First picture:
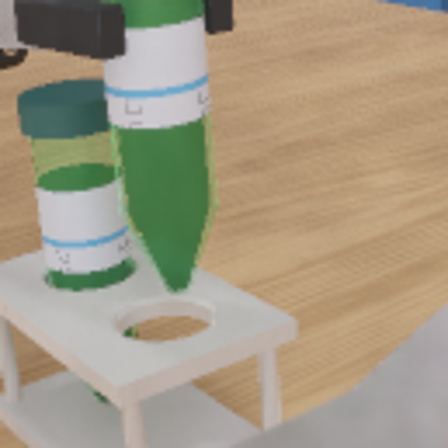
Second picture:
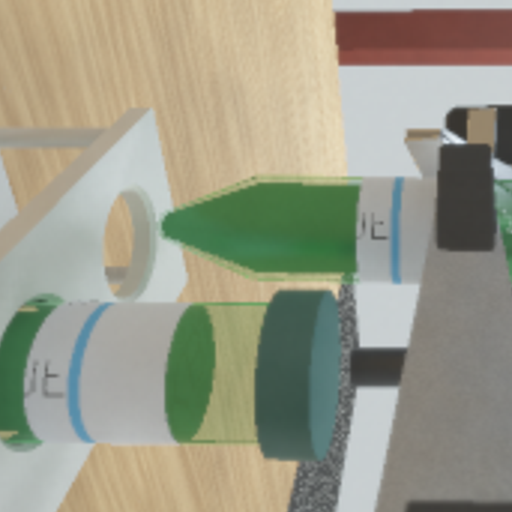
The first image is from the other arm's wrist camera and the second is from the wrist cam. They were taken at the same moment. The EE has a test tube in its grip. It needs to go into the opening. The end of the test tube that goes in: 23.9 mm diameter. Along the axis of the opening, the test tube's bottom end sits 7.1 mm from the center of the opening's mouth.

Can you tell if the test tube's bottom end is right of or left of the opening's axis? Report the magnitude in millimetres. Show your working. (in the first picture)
Tip at (178, 289), opening at (164, 317)
Gap along the axis ≈ 7.1 mm
Pushed straight in, it lands at (181, 314)
Its miss has a component of 16.3 px right
Scale that way ≈ 3.95 px/mm
Offset = 16.3 / 3.95 = 4.1 mm
Final answer: right, 4.1 mm
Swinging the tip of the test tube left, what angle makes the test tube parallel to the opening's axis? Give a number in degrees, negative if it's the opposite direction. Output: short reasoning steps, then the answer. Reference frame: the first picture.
Tip at (178, 289)
50 mm back along its center line: (158, 95)
If it were straight, that would be at (162, 94)
The difference has a component of 4.1 px left
At about 4.27 px/mm, that's 4.1 / 4.27 = 1.0 mm
Its tail end leans asin(1.0 / 50) = 1° that way, so its tip points right
Final answer: 1
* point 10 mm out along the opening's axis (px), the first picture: (161, 280)
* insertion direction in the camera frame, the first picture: [0.00, 0.89, 0.46]
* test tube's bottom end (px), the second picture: (162, 225)
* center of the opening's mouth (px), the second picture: (132, 243)
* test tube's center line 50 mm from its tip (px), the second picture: (382, 229)
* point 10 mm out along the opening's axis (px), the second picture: (175, 243)
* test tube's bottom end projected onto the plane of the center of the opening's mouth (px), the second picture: (132, 225)
